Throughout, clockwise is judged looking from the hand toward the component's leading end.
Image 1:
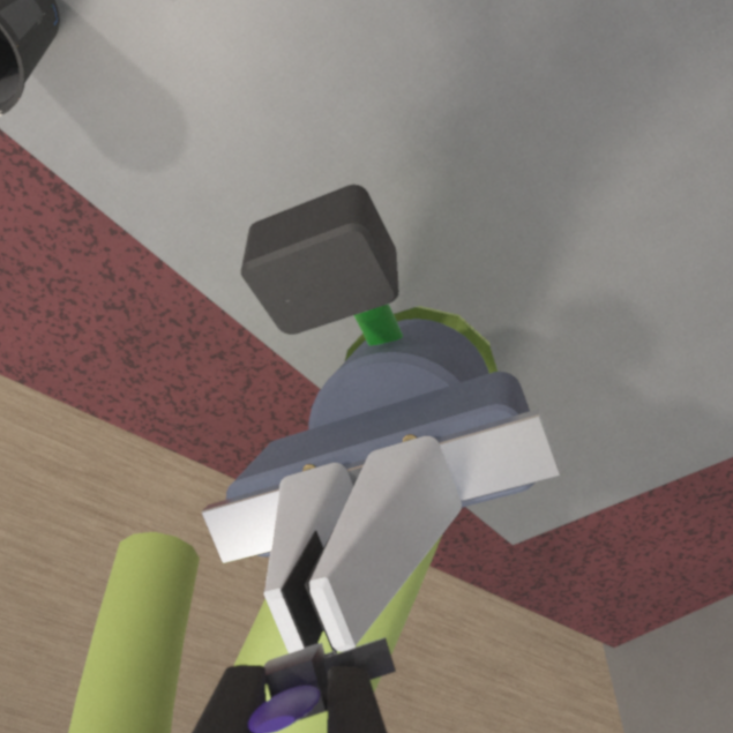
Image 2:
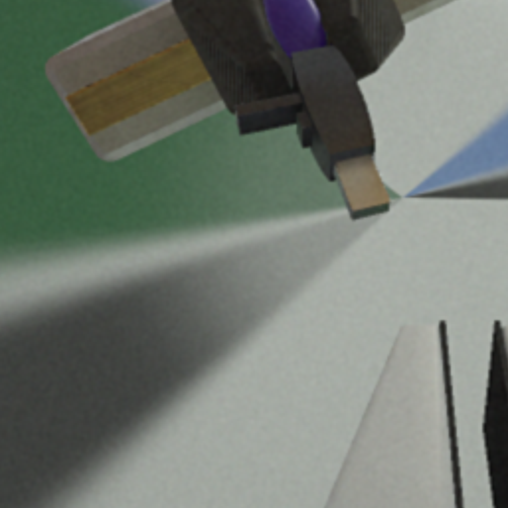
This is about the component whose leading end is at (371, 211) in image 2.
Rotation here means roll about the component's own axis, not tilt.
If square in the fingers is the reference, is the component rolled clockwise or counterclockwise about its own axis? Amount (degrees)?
Counterclockwise, 18.3°
